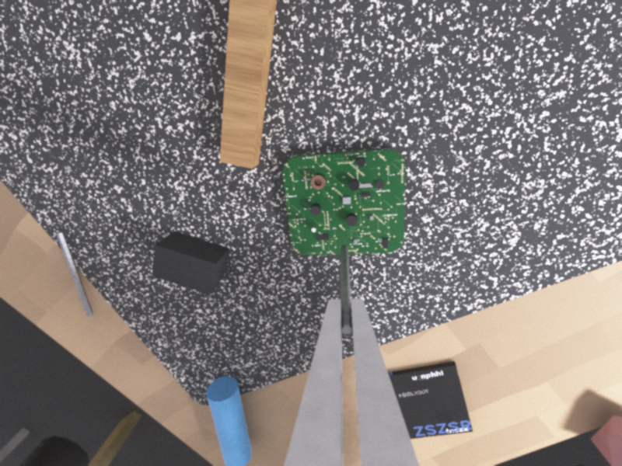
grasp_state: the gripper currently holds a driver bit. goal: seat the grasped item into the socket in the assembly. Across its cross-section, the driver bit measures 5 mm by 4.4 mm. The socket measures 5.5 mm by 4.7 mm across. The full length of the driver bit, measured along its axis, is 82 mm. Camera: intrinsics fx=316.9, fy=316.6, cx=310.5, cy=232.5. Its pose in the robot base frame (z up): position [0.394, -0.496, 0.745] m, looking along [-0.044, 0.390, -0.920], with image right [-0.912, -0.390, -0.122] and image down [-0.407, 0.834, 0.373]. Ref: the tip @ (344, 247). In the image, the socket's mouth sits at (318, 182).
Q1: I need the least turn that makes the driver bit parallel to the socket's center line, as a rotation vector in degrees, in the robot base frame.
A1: [-1, 2, 0]
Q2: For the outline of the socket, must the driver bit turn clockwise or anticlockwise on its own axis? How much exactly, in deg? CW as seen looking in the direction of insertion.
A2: Unclear from this view: probably between 20 degrees clockwise and 11 degrees anticlockwise. I'd look again from closer, or from another side.
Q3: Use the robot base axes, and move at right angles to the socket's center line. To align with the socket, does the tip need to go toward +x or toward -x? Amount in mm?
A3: +x, 32.9 mm
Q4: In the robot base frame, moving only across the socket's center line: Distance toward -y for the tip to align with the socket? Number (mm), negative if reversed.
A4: 29.6
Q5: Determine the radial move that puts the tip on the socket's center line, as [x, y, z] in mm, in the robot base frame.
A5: [32.9, -29.6, 0.0]
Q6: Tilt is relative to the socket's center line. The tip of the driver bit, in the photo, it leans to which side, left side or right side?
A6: left
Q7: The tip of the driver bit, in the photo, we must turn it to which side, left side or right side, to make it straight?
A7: right
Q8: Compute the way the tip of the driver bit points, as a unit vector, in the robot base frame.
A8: [0.03, 0.02, -1.00]
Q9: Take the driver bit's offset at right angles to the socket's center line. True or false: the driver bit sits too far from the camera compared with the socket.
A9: True
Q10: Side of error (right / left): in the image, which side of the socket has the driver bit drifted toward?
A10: Right
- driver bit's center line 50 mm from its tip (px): (345, 288)
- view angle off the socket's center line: 14 degrees
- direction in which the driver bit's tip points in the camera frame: [0.08, -0.37, 0.92]
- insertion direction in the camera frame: [0.12, -0.37, 0.92]
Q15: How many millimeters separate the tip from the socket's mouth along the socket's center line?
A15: Unclear from nearly end-on: probably 5 to 26 mm. A side view would help.
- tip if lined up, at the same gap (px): (316, 186)
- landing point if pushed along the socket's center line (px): (344, 240)
